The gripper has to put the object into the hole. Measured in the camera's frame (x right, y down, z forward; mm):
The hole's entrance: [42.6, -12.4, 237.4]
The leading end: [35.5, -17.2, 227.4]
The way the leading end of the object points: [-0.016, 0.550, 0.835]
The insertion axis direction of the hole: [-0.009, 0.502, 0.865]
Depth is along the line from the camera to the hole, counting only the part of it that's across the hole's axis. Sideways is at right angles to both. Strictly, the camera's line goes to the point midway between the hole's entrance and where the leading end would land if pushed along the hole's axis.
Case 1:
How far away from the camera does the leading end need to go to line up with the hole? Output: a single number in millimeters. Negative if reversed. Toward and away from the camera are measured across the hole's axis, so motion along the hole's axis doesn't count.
+3

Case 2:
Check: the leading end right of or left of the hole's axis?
left

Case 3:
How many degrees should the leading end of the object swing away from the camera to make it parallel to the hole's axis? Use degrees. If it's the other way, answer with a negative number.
+3
